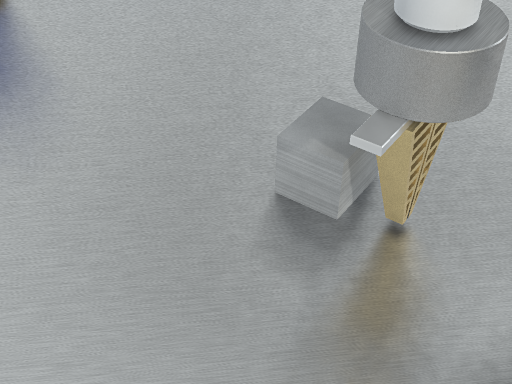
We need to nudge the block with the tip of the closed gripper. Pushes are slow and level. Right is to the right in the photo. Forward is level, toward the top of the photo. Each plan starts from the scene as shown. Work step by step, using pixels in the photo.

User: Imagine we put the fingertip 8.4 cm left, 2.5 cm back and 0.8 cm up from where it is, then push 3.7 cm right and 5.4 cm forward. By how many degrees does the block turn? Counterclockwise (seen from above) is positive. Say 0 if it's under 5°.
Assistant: Center of mass: [329, 156]
Path: [264, 229] to [320, 174]
The line of the push goes through the center of mass.
That leaves almost no lever to turn it.
Answer: 0

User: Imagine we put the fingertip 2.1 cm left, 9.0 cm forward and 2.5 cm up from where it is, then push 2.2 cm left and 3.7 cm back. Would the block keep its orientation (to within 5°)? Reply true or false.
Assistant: Center of mass: [329, 156]
Path: [354, 101] to [326, 132]
Looking along the push, its line passes 0.9 cm right of the center of mass.
Pushing on the right turns it counterclockwise.
Answer: false
